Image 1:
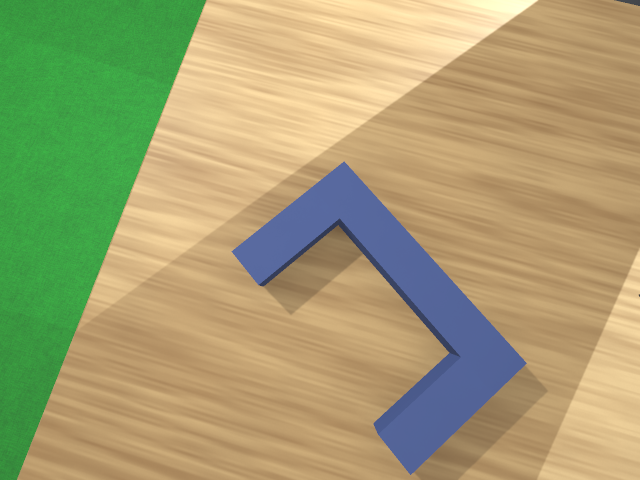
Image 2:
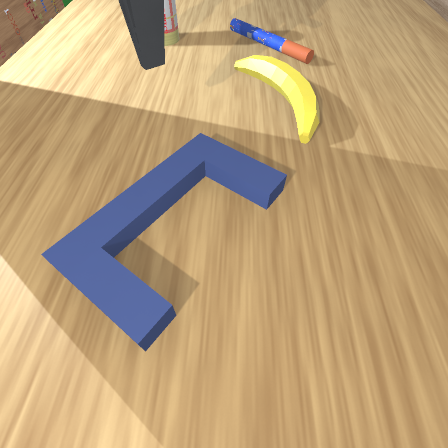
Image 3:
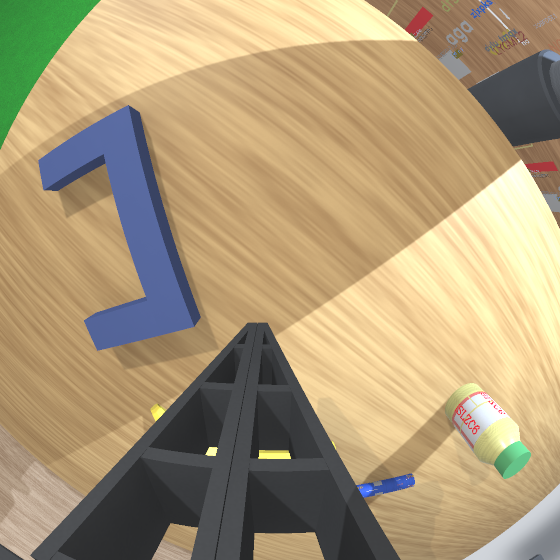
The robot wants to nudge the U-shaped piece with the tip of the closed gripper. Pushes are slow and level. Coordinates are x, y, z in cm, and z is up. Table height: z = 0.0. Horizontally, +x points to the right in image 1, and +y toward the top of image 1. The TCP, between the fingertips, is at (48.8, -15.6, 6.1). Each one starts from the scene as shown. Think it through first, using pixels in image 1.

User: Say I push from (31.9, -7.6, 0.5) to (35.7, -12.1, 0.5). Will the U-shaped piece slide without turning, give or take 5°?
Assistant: Center of mass: (386, 293)
Path: (287, 180) to (347, 249)
The line of the push goes through the center of mass.
That leaves almost no lever to turn it.
Answer: Yes

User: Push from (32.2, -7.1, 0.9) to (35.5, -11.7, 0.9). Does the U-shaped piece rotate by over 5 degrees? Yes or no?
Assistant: Center of mass: (386, 293)
Path: (292, 171) to (345, 241)
Looking along the push, its line passes 0.1 cm right of the center of mass.
That leaves almost no lever to turn it.
Answer: No

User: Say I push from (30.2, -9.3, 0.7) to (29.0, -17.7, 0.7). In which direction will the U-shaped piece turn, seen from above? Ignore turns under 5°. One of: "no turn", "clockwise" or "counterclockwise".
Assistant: Center of mass: (386, 293)
Path: (259, 205) to (235, 345)
Looking along the push, its line passes 8.4 cm right of the center of mass.
Pushing on the right turns it counterclockwise.
Answer: counterclockwise

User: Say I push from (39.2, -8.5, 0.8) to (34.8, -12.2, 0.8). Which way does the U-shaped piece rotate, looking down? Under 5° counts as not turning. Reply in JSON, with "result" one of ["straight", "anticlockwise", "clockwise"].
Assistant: Center of mass: (386, 293)
Path: (403, 193) to (333, 251)
Looking along the push, its line passes 3.9 cm right of the center of mass.
Pushing on the right turns it counterclockwise.
Answer: {"result": "anticlockwise"}

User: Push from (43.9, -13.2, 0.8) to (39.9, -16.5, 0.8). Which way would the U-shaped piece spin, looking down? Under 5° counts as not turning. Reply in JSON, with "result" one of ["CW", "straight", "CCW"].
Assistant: Center of mass: (386, 293)
Path: (485, 267) to (422, 324)
Looking along the push, its line passes 2.7 cm left of the center of mass.
Pushing on the left turns it clockwise.
Answer: {"result": "CW"}

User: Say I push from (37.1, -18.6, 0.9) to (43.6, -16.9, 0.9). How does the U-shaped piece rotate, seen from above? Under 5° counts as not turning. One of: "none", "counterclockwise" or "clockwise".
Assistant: Center of mass: (386, 293)
Path: (375, 362) to (486, 331)
Looking along the push, its line passes 3.6 cm right of the center of mass.
Pushing on the right turns it counterclockwise.
Answer: counterclockwise

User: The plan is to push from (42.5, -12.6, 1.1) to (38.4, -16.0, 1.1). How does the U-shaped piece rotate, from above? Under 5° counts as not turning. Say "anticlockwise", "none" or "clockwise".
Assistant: Center of mass: (386, 293)
Path: (462, 257) to (397, 315)
Looking along the push, its line passes 1.3 cm left of the center of mass.
Pushing on the left turns it clockwise.
Answer: clockwise
